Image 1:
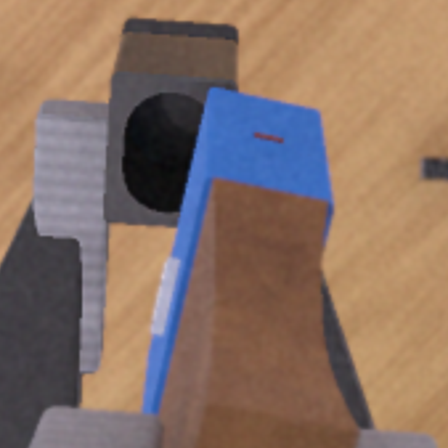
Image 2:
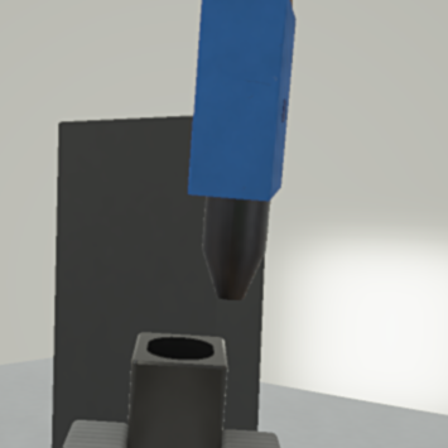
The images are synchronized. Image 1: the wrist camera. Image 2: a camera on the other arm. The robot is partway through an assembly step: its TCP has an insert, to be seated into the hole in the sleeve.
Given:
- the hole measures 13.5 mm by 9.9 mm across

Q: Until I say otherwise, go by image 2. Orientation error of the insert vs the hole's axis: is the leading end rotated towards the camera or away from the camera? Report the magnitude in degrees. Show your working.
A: If it were straight, the insert would be seen about 79° from end-on
It's seen about 79° from end-on
Its back end leans 79 - 79 = 0°
Answer: 0°
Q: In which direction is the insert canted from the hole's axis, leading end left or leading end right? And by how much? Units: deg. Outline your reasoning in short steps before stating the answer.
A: Leading end at x=230, y=296
30 mm back along its center line: x=247, y=86
If it were straight, that would be at x=246, y=86
The difference has a component of 0.9 px right
At about 7.16 px/mm, that's 0.9 / 7.16 = 0.1 mm
Its back end leans asin(0.1 / 30) = 0° that way
Answer: 0°
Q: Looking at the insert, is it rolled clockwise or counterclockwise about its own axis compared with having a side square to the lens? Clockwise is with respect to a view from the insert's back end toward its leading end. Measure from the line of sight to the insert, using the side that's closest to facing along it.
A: Clockwise
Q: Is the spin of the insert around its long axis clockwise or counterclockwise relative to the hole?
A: Clockwise
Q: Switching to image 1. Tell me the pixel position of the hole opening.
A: x=169, y=153
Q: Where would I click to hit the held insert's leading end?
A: x=233, y=183
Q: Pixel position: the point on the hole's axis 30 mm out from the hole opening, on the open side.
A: x=157, y=257
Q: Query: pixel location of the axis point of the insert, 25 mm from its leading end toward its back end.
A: x=232, y=275
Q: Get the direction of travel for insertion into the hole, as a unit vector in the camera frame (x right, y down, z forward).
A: [-0.04, -0.29, 0.96]
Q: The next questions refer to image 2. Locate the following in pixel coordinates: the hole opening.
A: x=180, y=347
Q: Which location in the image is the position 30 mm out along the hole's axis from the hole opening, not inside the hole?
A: x=194, y=142
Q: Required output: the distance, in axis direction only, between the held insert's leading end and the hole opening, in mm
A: 8.2
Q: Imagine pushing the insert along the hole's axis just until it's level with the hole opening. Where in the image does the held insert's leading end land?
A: x=226, y=351
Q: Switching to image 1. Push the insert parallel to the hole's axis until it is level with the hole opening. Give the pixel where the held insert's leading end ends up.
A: x=233, y=158
